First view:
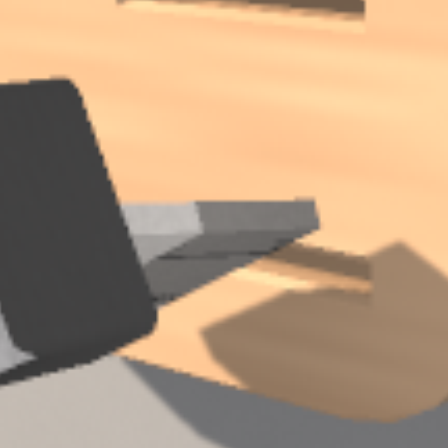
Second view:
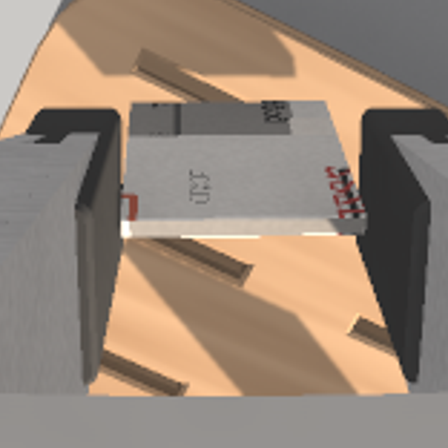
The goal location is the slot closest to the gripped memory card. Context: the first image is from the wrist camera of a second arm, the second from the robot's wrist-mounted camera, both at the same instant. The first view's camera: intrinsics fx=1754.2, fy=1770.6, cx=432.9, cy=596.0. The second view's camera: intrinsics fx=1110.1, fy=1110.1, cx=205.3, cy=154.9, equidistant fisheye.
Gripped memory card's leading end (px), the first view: (220, 264)
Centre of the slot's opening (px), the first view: (247, 256)
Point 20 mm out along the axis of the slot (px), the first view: (44, 313)
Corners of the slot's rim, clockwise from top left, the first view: (140, 218), (364, 265), (365, 297), (142, 248)
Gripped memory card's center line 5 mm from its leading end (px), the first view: (168, 267)
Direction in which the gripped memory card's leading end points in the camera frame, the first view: [0.69, -0.17, 0.70]
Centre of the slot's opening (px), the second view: (227, 104)
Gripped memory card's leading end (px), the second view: (228, 108)
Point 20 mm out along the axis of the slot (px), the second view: (234, 139)
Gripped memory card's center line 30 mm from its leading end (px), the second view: (242, 218)
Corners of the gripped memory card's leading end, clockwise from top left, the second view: (130, 101), (325, 100), (324, 116), (131, 117)
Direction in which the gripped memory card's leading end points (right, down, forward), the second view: [-0.03, -0.40, 0.92]
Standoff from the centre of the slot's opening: 3.0 mm
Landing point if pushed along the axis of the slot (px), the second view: (227, 104)
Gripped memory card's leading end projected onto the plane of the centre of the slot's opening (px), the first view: (247, 256)
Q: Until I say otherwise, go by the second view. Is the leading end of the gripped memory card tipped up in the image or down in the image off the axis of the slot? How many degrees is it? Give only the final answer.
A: Up, 10 degrees
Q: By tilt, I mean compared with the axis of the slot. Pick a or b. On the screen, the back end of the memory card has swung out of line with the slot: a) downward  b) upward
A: a
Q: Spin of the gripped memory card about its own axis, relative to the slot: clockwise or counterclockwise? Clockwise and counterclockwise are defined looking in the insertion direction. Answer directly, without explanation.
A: Counterclockwise
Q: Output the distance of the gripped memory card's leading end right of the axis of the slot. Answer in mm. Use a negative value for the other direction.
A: 0.0
